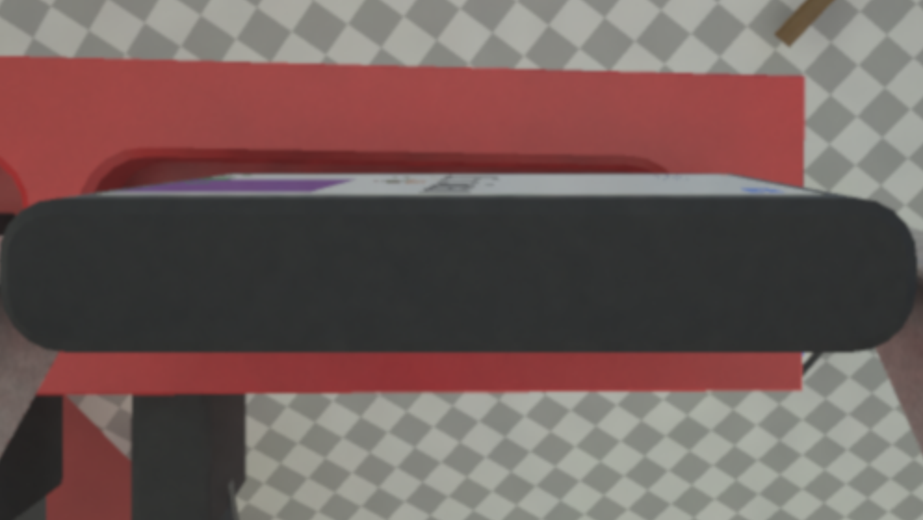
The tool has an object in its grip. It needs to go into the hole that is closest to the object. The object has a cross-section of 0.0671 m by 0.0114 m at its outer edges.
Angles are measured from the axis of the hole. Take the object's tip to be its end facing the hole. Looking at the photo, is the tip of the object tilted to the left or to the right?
To the right.
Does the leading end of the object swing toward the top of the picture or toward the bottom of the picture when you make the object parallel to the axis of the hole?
Down
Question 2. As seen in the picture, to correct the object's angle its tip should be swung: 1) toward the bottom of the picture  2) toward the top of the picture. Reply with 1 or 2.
1
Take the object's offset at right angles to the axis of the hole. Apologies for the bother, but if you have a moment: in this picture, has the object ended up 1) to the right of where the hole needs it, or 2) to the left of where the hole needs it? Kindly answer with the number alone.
1
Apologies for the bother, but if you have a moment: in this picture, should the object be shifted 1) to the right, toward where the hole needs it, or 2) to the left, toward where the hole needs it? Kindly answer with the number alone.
2
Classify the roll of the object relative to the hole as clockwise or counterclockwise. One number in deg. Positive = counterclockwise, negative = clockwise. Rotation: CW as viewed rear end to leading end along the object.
1
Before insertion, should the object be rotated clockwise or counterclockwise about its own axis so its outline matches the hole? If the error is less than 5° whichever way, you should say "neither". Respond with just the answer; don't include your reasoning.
neither
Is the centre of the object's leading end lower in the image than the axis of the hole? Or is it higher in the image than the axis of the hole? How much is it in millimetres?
0.5 mm higher
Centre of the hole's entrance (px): (392, 225)
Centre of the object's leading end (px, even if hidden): (482, 221)
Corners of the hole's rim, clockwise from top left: (88, 155), (680, 165), (679, 291), (86, 288)
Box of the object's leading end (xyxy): [210, 182, 754, 259]
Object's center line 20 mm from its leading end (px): (474, 238)
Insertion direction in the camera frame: [-0.09, 0.00, 1.00]
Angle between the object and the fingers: 19°
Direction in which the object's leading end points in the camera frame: [0.00, -0.09, 1.00]
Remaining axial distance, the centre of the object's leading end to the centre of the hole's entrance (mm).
Hard to tell when looking along the axis: about 0 to 13 mm. A side view would help.
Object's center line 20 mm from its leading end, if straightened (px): (493, 219)
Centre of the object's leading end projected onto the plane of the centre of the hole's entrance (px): (480, 221)
